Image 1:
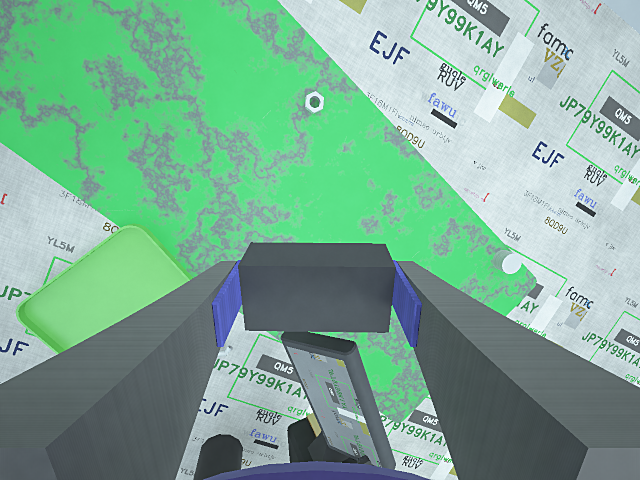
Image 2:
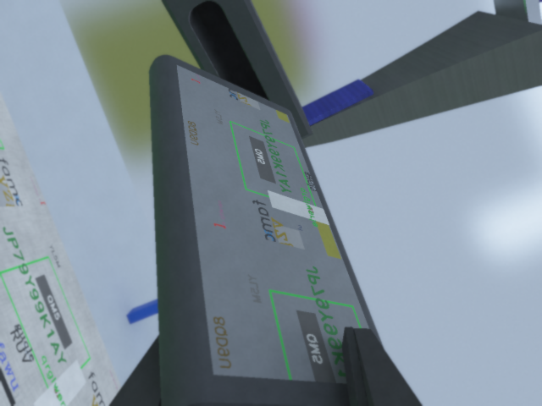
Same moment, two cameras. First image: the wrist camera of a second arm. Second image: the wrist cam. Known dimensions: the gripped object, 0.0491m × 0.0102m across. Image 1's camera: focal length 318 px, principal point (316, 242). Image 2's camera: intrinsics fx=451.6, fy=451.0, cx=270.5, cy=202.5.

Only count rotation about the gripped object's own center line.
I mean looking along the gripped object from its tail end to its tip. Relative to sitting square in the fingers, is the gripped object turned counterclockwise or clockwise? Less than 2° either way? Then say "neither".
Clockwise
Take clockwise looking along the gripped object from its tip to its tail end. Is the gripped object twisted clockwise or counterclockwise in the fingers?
Counterclockwise
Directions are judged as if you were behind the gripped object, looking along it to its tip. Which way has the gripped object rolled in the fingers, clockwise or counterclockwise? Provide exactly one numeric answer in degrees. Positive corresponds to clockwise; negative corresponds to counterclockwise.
33
